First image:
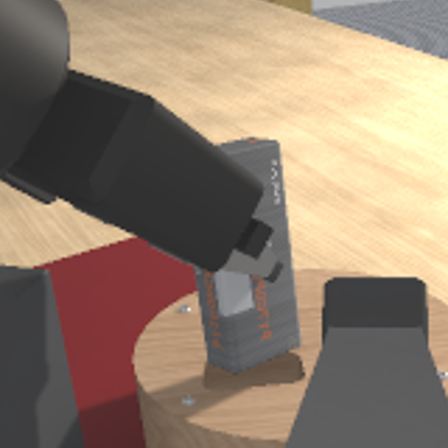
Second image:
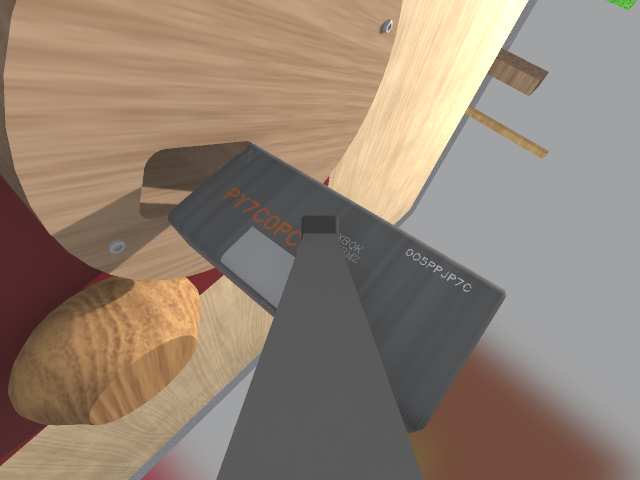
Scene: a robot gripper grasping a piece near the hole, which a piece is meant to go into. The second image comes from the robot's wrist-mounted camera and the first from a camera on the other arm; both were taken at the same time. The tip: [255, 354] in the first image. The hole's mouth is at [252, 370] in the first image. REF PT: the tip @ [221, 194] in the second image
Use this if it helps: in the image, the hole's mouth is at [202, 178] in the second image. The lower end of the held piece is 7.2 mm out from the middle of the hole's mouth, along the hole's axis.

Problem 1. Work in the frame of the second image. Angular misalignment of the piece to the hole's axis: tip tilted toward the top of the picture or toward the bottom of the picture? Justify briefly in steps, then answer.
Tip at [221, 194]
50 mm back along its center line: [364, 296]
If it were straight, that would be at [356, 313]
The difference has a component of 17.8 px toward the top of the picture
At about 4.3 px/mm, that's 17.8 / 4.3 = 4.1 mm
Its back end leans asin(4.1 / 50) = 5° that way, so its tip points toward the bottom of the picture
Answer: Down
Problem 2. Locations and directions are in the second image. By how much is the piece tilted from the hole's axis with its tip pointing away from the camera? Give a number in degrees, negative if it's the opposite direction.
8
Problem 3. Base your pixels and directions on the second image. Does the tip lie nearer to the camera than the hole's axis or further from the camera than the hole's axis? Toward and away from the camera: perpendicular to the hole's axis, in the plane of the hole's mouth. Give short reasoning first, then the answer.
The second image: tip at [221, 194], hole at [202, 178]
The first image: tip at [255, 354], hole at [252, 370]
Let g be the gap along the axis, d the offset away from the second image's camera, and s the offset downward in the second image
s ≈ -0.1 mm
In the second image it looks 6.8 mm out along the axis: 0.79 g + 0.61 d = 6.8
In the first image it looks 5.6 mm out along the axis: 0.85 g - 0.33 d - 0.41 s = 5.6
Solving: g = 7.2 mm, d = 1.8 mm
Answer: Further
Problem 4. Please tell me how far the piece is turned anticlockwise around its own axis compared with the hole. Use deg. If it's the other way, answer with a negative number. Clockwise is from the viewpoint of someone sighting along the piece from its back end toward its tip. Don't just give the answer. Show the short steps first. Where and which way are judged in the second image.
Across its tip, its midline runs from [180, 231] to [259, 162]
Matched to the hole, that would run from [172, 205] to [260, 186]
So it's rolled about 35° anticlockwise
Answer: 35
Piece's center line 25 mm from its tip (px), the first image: [247, 288]
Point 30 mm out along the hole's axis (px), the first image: [247, 296]
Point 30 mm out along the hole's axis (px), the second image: [275, 242]
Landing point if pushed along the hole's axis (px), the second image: [205, 180]
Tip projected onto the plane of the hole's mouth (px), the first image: [257, 372]
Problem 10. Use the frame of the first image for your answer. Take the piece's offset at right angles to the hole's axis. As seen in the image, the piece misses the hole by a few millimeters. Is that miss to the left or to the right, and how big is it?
To the right, 1.4 mm
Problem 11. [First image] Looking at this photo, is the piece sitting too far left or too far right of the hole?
It's sitting too far right.
